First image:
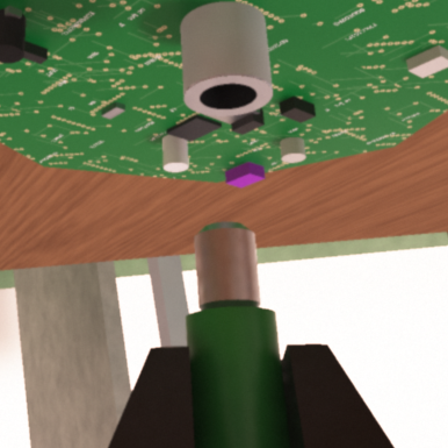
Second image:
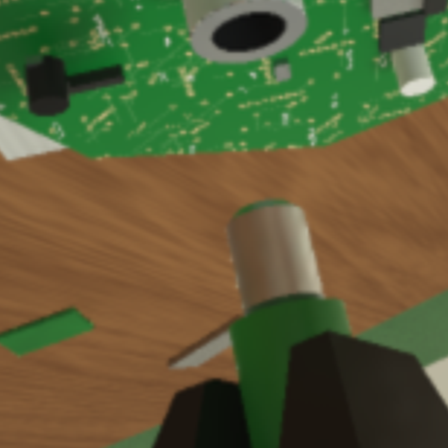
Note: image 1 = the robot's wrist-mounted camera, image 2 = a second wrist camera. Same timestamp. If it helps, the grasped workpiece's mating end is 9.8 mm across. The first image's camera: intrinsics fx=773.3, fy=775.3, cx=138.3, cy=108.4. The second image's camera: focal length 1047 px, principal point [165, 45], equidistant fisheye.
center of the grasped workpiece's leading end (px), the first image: [223, 228]
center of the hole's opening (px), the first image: [228, 96]
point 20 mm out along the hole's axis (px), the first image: [236, 203]
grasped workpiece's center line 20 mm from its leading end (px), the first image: [233, 355]
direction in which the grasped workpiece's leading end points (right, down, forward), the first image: [-0.03, -0.90, 0.43]
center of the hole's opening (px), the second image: [249, 32]
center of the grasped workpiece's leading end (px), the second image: [262, 210]
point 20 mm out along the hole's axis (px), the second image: [279, 168]
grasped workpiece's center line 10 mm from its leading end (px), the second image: [279, 286]
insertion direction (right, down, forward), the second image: [-0.15, -0.85, 0.50]
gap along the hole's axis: 24.9 mm
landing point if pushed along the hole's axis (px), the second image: [225, 38]
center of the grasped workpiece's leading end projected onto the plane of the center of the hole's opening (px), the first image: [214, 92]
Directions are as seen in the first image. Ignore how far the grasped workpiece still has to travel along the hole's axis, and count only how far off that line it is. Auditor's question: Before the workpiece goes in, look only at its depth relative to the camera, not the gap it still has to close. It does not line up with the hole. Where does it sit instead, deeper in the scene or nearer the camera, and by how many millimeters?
Nearer the camera, 2.2 mm
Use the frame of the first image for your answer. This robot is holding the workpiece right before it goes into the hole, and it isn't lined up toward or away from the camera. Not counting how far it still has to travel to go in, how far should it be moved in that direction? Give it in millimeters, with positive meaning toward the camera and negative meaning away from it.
-2.2 mm
